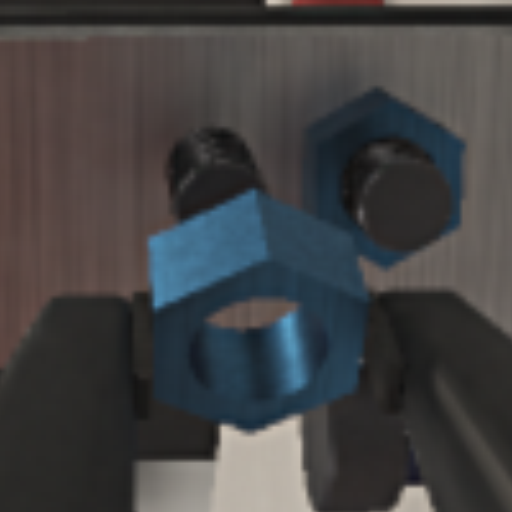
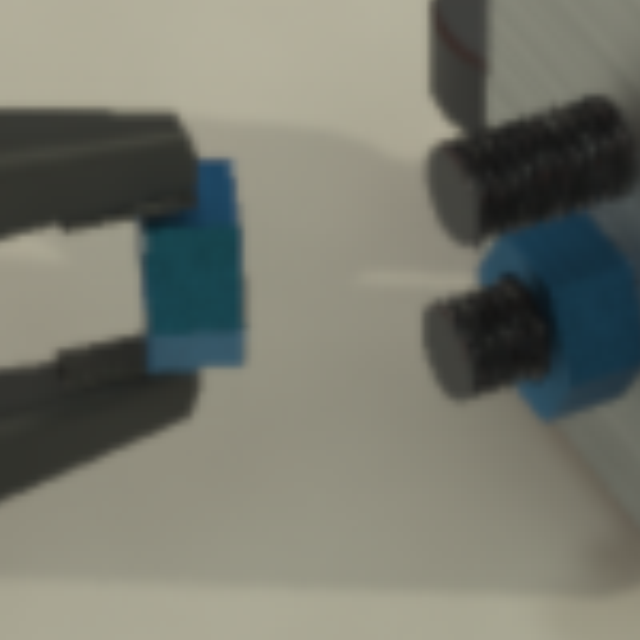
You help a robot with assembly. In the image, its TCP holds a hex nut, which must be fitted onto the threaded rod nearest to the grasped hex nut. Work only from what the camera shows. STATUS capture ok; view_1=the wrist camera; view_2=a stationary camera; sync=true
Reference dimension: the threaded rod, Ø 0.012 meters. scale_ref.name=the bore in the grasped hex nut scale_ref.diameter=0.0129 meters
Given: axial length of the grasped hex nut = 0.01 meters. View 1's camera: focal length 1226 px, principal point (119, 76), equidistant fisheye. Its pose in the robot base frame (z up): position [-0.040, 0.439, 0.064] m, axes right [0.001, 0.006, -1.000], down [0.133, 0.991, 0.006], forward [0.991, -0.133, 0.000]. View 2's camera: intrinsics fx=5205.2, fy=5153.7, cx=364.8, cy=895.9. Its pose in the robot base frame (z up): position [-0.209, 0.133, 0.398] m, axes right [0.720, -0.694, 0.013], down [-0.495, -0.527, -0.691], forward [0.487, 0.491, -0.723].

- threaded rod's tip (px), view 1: (222, 210)
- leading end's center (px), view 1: (247, 280)
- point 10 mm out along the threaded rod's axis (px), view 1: (230, 234)
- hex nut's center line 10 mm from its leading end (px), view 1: (258, 350)
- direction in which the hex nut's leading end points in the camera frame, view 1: [-0.02, -0.51, 0.86]
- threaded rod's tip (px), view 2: (449, 196)
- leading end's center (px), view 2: (239, 262)
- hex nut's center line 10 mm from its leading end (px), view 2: (143, 268)
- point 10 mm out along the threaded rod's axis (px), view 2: (365, 222)
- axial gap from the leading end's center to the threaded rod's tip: 25 mm
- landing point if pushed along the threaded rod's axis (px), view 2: (448, 197)
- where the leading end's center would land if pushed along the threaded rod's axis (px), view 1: (225, 211)
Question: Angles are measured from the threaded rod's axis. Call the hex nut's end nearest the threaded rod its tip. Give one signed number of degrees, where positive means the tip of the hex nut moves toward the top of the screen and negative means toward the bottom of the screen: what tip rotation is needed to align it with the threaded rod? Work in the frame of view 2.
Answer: 13
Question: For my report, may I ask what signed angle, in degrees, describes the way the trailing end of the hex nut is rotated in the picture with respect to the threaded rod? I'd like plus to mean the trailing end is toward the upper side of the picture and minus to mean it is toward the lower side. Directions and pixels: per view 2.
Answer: +13°
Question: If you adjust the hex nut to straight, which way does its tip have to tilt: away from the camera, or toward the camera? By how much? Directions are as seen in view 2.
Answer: Away from the camera, 17 degrees
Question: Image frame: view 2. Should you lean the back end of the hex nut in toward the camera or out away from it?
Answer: toward
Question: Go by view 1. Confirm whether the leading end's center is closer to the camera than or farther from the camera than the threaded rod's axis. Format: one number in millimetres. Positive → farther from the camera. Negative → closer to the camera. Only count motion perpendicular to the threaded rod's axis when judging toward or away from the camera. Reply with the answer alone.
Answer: 0
